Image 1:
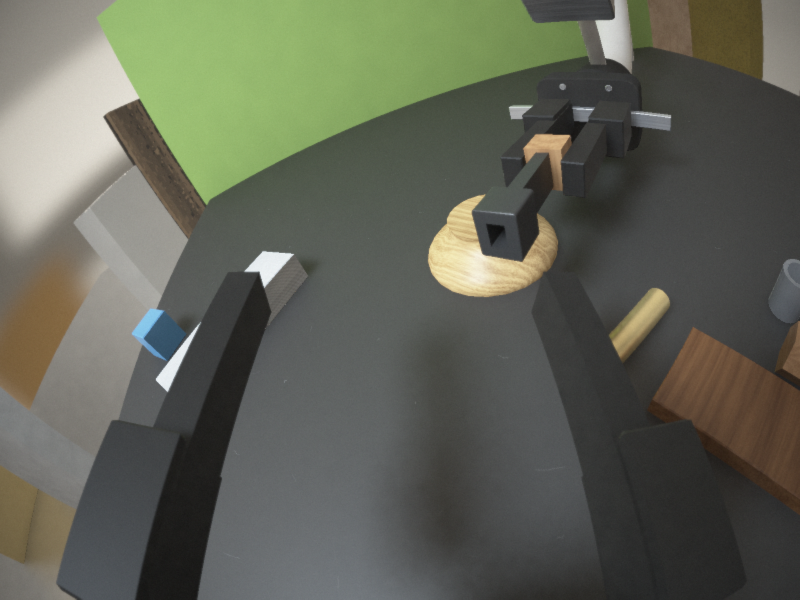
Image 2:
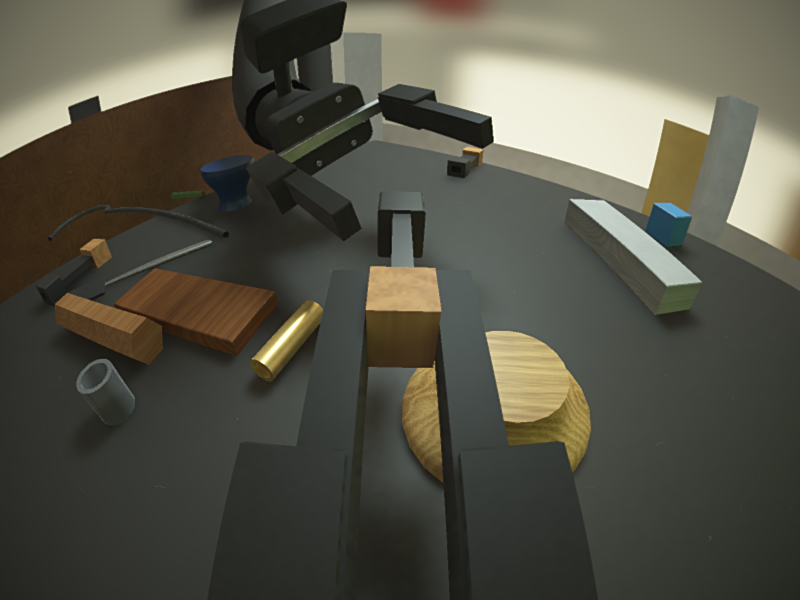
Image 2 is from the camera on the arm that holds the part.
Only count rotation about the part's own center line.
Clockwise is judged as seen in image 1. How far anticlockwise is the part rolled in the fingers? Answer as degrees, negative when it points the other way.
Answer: 2

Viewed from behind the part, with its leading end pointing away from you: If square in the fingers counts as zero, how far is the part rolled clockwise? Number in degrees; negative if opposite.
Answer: 2
